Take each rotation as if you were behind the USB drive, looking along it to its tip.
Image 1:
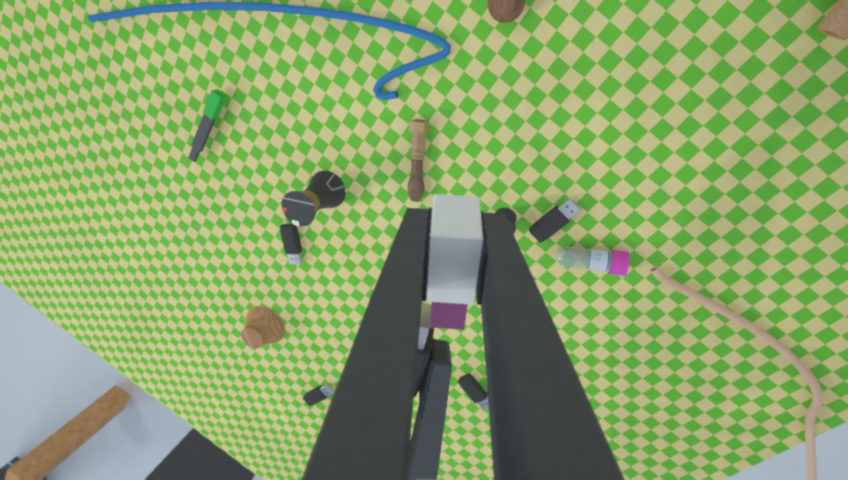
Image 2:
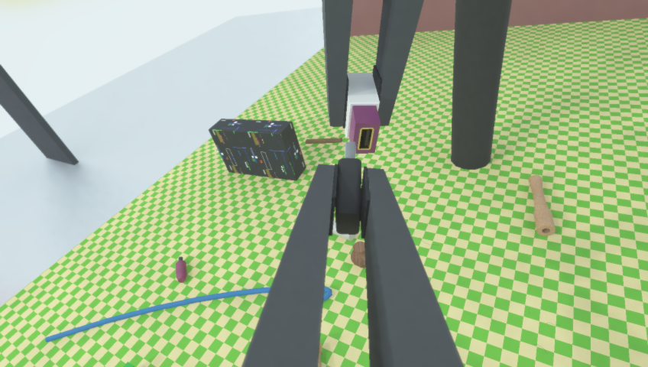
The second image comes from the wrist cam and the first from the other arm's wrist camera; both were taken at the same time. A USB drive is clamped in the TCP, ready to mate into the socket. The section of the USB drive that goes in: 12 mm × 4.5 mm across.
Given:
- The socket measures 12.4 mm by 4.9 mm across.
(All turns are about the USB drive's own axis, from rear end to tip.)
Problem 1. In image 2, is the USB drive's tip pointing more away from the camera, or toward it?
away
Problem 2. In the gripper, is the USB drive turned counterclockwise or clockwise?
counterclockwise
